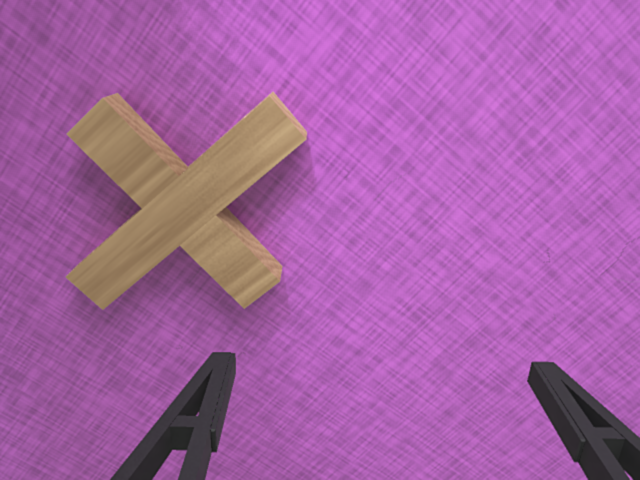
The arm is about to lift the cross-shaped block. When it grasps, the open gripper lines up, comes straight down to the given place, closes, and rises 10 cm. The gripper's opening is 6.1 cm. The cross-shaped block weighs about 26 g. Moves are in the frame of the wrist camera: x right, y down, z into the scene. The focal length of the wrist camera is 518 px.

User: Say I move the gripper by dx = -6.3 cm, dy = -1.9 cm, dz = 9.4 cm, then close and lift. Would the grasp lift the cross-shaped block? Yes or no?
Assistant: No
